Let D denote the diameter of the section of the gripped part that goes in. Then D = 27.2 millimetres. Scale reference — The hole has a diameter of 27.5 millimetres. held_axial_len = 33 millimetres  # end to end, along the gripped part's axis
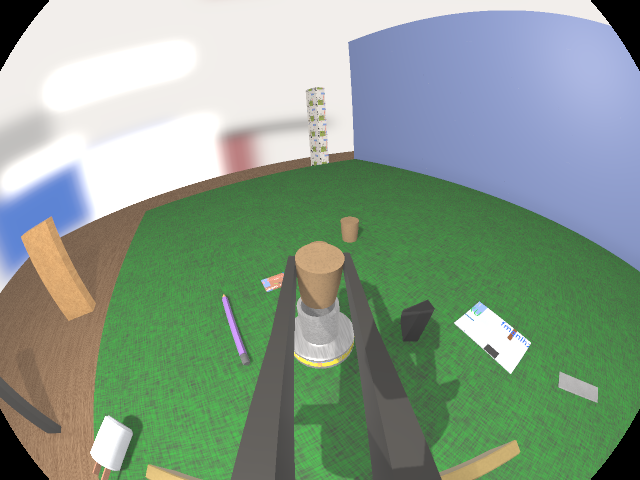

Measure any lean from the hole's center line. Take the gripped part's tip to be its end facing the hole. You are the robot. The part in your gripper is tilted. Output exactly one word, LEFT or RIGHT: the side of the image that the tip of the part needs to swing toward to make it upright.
RIGHT
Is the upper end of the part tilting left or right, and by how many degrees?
Right, 5 degrees
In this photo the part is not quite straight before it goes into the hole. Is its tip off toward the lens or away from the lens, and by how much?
Away from the lens, 5°
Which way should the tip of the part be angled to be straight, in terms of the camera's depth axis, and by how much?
Toward the camera, 5°
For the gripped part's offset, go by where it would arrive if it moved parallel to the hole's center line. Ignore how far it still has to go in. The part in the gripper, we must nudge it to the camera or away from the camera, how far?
Away from the camera, 15.1 mm.
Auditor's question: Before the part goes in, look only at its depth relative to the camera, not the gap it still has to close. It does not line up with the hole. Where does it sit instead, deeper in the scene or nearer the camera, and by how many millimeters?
Nearer the camera, 15.1 mm
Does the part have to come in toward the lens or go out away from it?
out
